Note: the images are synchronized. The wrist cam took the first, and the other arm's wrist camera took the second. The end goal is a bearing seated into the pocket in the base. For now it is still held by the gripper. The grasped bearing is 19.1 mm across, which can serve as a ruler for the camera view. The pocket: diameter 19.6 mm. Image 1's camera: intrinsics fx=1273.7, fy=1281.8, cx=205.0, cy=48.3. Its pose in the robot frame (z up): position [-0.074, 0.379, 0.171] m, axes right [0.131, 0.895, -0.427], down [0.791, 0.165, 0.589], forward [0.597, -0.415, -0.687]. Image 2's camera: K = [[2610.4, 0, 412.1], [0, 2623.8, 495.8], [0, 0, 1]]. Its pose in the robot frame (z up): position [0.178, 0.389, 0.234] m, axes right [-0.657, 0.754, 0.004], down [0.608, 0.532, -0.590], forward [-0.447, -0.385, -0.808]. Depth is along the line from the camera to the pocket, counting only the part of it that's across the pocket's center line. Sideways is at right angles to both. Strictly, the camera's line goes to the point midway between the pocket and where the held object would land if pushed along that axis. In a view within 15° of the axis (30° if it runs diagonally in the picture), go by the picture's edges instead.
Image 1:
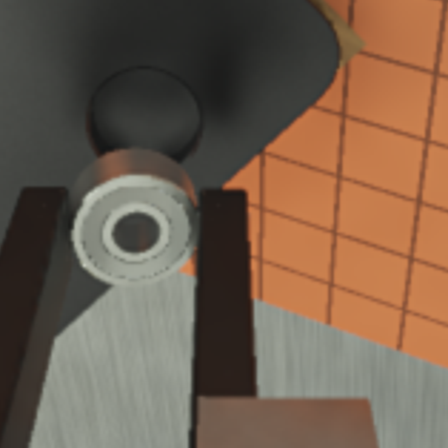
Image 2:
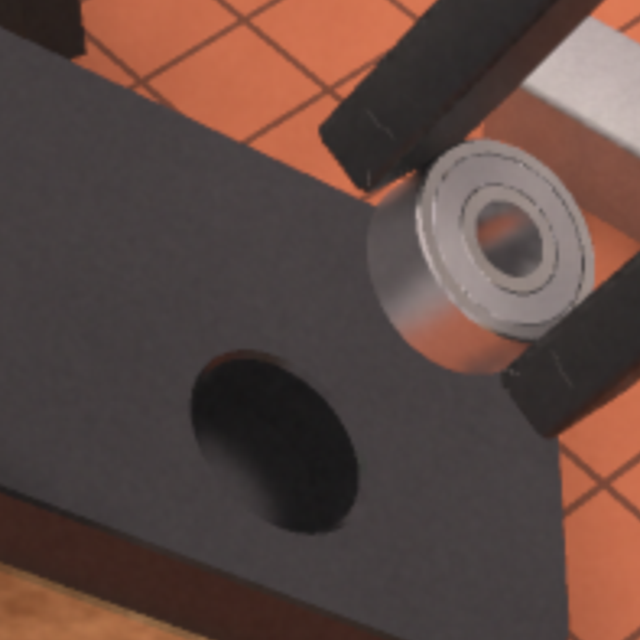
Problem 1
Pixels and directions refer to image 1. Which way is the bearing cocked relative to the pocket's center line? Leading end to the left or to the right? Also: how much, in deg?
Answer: Left, 9°

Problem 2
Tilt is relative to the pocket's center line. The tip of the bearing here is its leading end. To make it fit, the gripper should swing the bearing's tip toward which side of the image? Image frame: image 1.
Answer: Right

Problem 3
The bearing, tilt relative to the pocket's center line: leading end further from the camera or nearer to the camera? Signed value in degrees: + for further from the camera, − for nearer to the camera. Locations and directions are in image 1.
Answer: -9

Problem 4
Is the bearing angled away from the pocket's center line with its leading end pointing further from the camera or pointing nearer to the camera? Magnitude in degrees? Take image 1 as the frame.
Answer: Nearer, 9°

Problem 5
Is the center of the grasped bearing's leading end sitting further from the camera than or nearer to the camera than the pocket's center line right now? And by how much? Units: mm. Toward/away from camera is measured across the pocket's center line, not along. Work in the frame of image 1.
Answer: Further, 3 mm

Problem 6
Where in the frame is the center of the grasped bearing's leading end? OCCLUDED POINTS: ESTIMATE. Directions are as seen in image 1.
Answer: [132, 203]

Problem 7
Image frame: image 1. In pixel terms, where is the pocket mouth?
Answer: [144, 123]

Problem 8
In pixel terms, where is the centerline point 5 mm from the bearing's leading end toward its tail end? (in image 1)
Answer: [134, 221]

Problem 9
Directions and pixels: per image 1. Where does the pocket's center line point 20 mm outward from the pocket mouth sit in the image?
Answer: [137, 161]

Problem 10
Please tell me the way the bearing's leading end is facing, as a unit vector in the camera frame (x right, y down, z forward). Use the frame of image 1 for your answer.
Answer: [-0.12, -0.41, 0.90]

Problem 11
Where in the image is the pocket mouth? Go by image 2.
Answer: [280, 440]

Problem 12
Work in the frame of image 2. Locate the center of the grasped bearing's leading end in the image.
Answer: [456, 273]

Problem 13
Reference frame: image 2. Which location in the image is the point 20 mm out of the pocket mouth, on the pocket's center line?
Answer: [398, 333]

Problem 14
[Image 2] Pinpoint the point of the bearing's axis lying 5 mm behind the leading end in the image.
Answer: [488, 252]

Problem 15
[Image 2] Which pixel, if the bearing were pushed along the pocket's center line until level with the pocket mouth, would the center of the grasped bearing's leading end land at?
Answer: [264, 449]

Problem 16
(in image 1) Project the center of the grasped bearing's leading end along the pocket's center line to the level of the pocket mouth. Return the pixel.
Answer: [144, 138]
